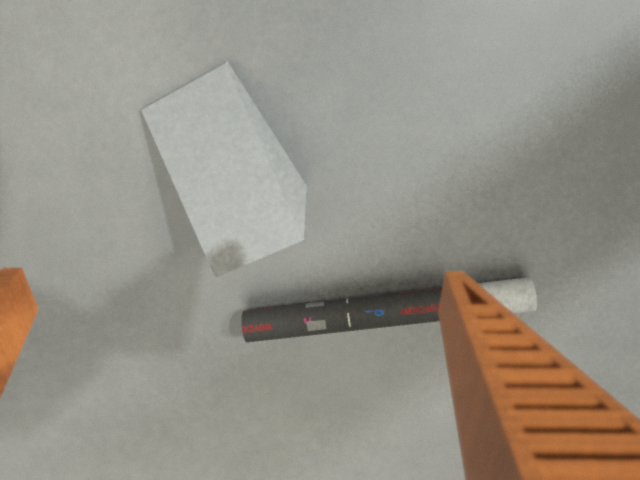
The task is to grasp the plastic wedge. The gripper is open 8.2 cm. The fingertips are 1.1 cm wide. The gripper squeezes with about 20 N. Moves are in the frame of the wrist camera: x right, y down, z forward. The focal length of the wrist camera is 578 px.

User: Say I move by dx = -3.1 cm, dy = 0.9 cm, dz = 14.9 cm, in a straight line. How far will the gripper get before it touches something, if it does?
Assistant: All the way

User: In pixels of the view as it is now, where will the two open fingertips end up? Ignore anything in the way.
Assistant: (124, 281) and (304, 283)

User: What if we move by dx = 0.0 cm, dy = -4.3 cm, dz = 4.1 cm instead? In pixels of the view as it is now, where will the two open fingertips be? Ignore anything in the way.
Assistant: (106, 118) and (409, 121)

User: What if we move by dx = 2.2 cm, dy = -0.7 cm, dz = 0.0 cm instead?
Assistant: (139, 252) and (550, 256)
